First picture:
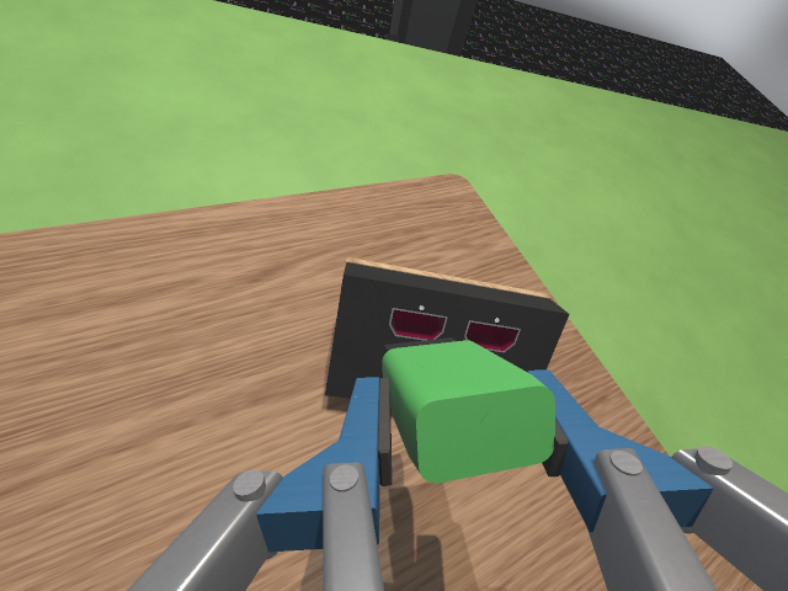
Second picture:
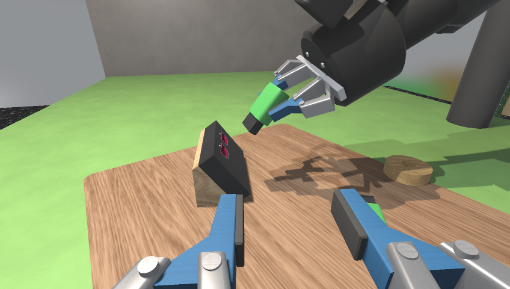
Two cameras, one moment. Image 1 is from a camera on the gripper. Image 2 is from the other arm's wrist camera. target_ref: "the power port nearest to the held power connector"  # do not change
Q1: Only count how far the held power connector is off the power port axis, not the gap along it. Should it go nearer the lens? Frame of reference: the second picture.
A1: No

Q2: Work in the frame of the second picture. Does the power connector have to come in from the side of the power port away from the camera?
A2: No

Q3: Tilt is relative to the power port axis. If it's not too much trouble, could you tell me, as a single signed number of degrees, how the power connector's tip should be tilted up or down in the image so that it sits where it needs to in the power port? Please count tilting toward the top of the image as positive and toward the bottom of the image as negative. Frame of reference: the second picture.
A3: +16.8°

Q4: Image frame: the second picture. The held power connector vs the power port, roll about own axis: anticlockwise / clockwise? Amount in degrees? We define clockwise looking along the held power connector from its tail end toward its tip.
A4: Anticlockwise, 13.2 deg
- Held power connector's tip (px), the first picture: (419, 357)
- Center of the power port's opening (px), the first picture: (417, 325)
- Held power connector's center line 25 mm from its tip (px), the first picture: (443, 383)
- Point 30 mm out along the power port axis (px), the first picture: (426, 362)
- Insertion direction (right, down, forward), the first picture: [-0.08, -0.38, 0.92]
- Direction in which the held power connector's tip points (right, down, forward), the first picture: [-0.20, -0.12, 0.97]
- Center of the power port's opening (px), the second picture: (224, 151)
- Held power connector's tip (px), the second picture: (249, 129)
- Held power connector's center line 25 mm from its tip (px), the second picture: (263, 110)
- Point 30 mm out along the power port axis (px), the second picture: (246, 135)
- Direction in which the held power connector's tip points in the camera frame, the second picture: [-0.60, 0.78, 0.20]
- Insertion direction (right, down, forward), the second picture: [-0.81, 0.57, 0.15]
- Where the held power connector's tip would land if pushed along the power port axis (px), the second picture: (221, 149)
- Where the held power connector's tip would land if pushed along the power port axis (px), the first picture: (408, 312)
